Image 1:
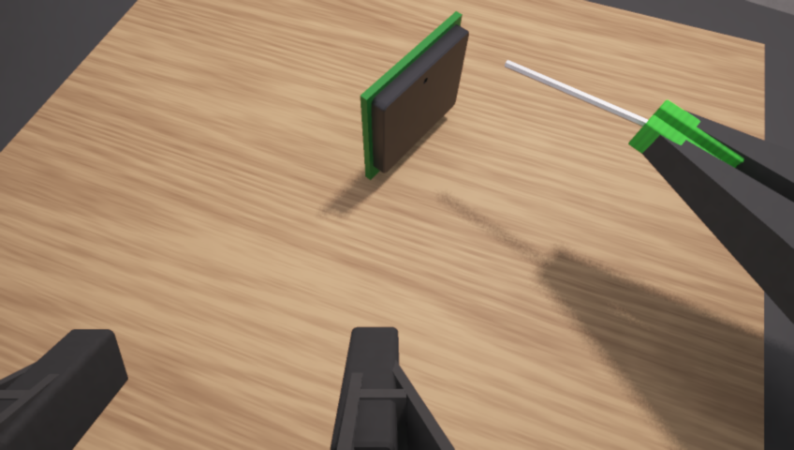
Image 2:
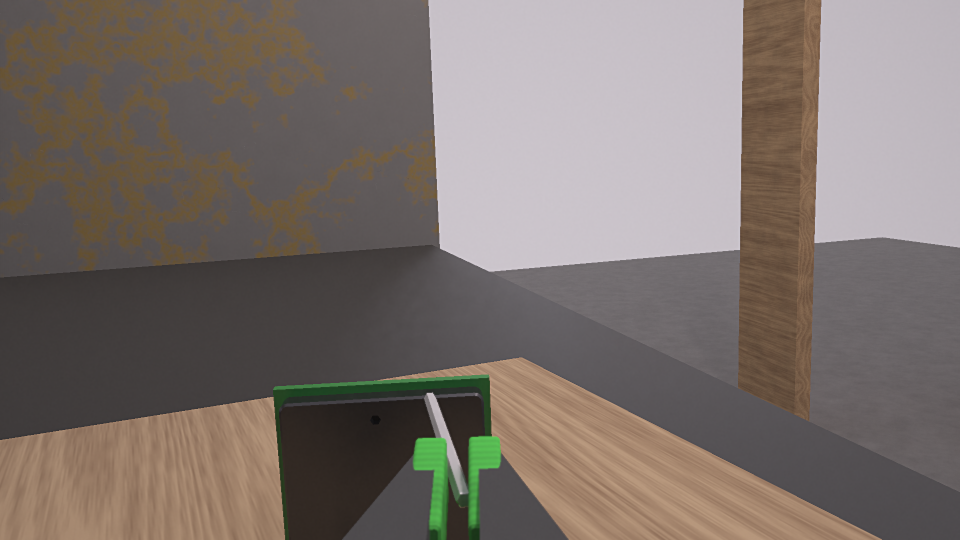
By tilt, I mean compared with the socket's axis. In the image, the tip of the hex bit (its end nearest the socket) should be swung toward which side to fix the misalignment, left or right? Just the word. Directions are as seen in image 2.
right
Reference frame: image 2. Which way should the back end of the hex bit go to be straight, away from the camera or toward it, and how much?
Away from the camera, 5 degrees.
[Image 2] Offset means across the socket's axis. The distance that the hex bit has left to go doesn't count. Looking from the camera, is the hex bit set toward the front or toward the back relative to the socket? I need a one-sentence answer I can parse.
It is set toward the front.
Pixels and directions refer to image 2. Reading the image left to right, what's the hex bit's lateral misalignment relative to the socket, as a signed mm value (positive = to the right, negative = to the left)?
+16.4 mm
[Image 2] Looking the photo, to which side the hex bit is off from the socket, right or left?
Right
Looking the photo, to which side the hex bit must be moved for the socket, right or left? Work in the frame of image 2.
Left
